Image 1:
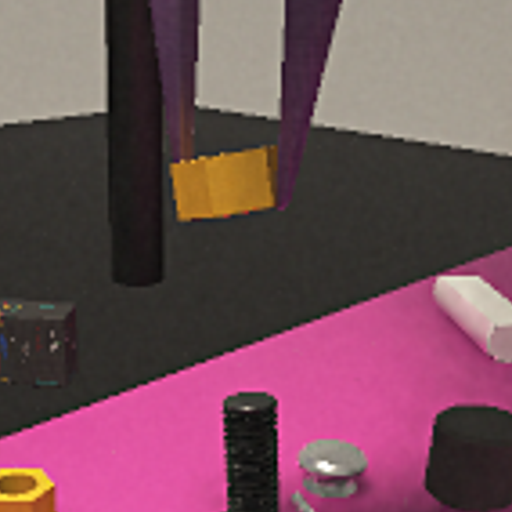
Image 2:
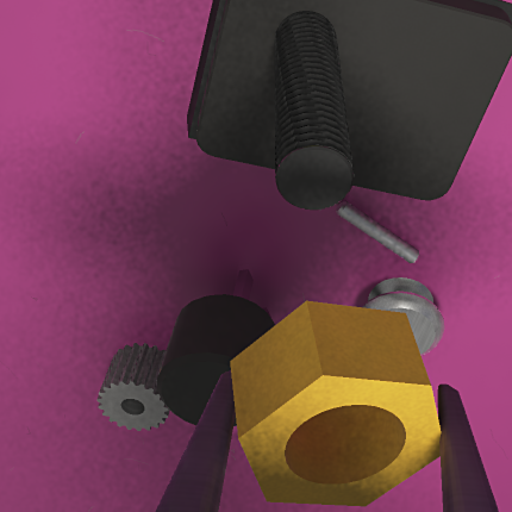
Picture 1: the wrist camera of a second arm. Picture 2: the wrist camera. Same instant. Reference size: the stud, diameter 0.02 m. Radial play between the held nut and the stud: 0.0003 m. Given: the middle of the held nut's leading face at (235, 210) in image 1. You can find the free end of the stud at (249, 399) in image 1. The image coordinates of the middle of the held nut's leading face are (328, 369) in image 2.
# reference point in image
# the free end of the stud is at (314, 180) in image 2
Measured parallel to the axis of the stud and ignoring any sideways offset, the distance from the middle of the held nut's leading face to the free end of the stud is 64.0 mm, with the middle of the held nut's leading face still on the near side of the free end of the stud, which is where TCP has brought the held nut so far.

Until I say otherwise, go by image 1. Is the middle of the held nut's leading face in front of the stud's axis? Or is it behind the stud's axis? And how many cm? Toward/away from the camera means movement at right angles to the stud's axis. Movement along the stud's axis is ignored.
0.3 cm in front

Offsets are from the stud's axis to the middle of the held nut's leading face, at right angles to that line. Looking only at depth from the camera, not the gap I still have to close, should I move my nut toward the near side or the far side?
Toward the far side.

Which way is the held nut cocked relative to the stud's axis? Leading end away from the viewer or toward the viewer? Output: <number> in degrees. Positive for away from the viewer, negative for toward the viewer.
-4

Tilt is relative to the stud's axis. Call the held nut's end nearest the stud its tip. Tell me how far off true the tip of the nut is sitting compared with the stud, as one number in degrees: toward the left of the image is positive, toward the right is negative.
-6°

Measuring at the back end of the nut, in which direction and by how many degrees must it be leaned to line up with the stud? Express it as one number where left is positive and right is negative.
-6°

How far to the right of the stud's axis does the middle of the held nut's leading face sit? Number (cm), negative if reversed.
-0.2

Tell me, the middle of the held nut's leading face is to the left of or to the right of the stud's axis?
Left
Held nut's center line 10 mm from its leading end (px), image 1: (231, 177)
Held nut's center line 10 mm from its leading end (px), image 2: (338, 412)
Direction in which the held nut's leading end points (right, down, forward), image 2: [-0.16, -0.58, 0.80]
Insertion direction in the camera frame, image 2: [-0.04, -0.60, 0.80]
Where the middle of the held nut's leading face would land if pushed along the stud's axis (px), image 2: (315, 168)
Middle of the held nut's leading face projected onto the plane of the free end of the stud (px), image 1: (243, 402)

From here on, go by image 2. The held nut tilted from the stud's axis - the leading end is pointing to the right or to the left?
Left

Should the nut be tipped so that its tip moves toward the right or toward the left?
Its tip should move toward the right.
